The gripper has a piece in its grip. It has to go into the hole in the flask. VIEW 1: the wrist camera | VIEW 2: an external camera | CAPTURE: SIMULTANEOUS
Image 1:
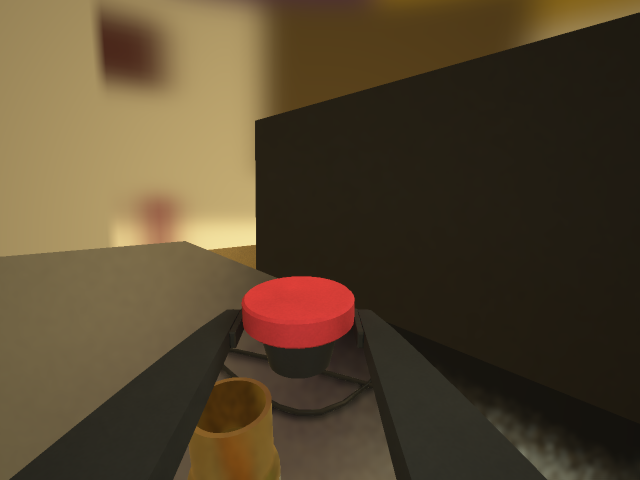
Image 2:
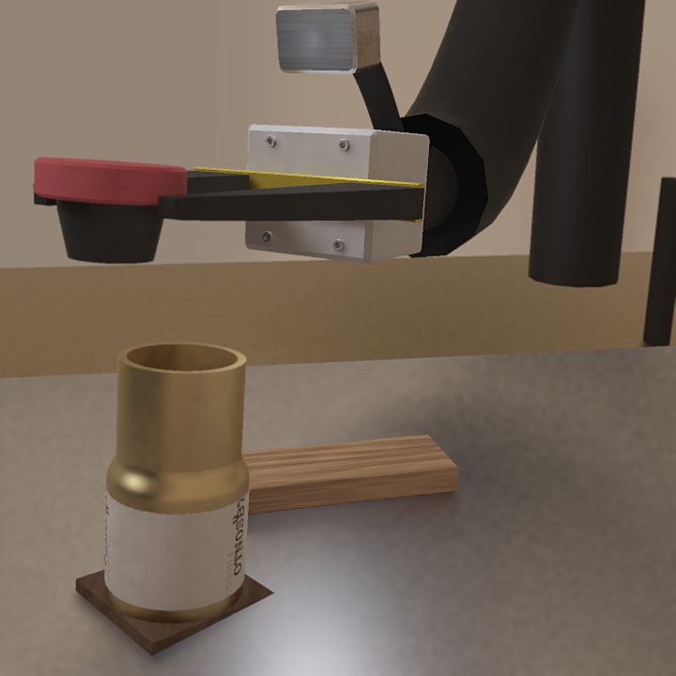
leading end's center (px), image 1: [299, 358]
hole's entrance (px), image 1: [229, 404]
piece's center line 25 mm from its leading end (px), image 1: [298, 301]
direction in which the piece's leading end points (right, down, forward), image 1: [0.00, 0.97, 0.24]
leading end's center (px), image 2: [111, 257]
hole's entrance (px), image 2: [182, 356]
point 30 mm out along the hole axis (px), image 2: [186, 250]
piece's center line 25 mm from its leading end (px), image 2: [112, 172]
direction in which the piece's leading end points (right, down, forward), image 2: [-0.07, 0.97, 0.22]
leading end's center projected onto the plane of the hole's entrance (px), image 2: [110, 336]
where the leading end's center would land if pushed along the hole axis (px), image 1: [300, 409]
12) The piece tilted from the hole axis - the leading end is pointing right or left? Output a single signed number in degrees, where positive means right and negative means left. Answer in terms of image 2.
0
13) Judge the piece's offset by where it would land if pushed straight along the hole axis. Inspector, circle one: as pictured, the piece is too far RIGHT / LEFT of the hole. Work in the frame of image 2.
Left
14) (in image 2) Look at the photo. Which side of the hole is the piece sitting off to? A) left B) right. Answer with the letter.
A
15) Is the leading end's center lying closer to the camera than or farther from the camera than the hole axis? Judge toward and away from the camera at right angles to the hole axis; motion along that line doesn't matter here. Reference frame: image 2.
farther
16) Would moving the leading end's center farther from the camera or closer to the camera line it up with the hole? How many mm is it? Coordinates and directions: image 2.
closer, 22.8 mm
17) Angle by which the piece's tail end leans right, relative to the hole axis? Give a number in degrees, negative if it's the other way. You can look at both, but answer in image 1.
0
